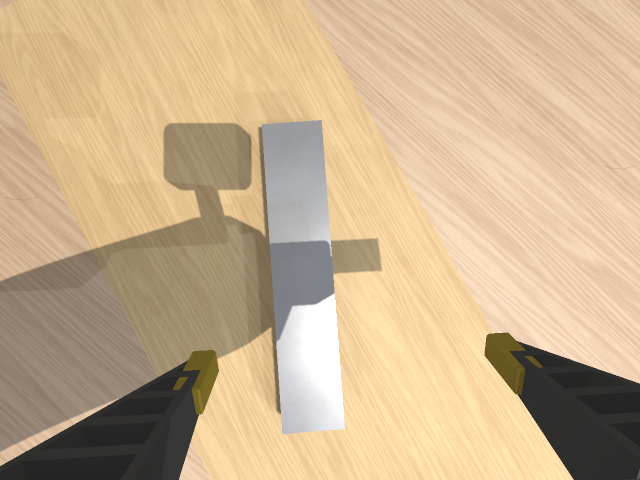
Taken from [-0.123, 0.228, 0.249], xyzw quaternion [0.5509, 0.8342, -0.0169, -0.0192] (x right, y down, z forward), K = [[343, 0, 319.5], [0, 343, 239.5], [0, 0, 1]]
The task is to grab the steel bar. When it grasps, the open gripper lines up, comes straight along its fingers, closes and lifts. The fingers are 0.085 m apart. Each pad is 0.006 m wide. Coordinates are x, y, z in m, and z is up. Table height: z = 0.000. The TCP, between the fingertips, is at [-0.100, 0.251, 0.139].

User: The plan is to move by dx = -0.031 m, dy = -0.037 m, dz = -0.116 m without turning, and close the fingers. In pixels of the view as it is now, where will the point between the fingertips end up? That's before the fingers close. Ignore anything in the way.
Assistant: [299, 238]

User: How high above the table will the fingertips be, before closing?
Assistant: 0.023 m

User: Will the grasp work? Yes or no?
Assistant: No

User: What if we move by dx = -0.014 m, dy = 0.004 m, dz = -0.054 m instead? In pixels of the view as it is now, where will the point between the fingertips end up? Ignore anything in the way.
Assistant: [358, 296]
